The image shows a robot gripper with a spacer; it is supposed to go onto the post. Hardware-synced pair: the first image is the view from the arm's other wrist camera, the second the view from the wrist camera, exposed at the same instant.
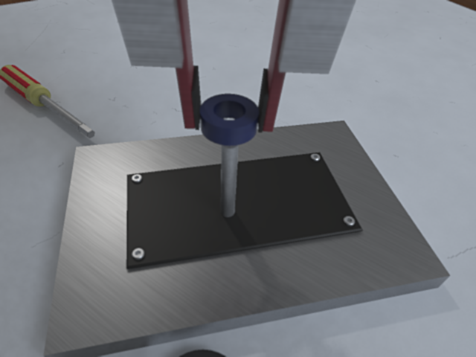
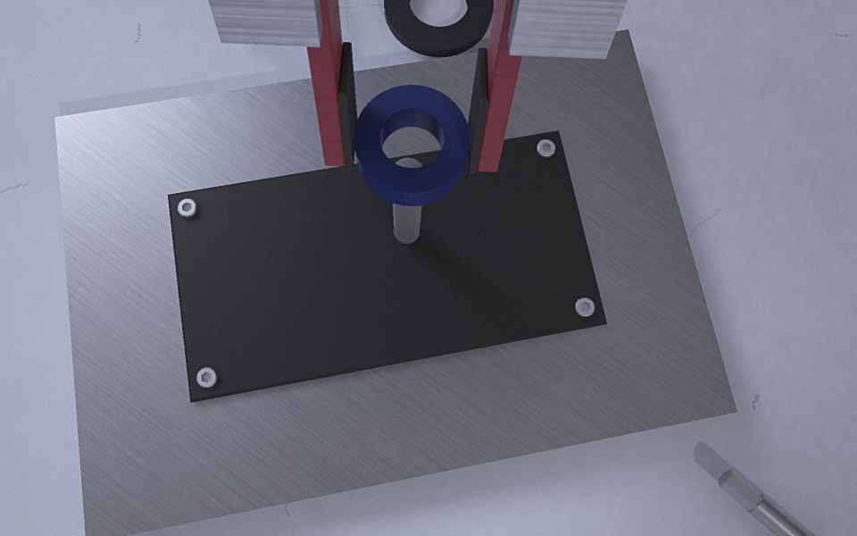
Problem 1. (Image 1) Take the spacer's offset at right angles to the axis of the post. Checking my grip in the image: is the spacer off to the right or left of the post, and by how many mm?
Left, 0.7 mm
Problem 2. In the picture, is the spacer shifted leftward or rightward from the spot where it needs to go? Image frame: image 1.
It's shifted leftward.
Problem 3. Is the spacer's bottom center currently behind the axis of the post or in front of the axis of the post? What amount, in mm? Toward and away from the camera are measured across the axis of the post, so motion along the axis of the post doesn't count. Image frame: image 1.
In front, 0.8 mm
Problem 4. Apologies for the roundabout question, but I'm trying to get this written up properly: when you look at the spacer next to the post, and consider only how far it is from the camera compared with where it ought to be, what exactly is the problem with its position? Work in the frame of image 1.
It's too close to the camera
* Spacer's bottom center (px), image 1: [228, 127]
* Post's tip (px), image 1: [230, 142]
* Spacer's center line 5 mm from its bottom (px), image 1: [229, 117]
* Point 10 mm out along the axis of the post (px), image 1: [230, 123]
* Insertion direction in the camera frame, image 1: [-0.04, 0.69, 0.73]
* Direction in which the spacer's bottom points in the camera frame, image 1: [-0.05, 0.69, 0.72]
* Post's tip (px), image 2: [408, 173]
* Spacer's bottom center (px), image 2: [411, 154]
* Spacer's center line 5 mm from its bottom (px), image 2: [411, 144]
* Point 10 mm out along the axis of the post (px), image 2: [408, 155]
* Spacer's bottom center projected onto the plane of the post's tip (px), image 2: [411, 169]
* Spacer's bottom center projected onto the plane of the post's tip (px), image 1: [228, 144]
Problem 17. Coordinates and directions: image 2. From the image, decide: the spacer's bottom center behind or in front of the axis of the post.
Behind
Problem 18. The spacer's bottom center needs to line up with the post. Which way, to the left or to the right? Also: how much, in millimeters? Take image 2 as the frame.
Left, 0.7 mm
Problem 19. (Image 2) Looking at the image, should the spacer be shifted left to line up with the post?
Yes
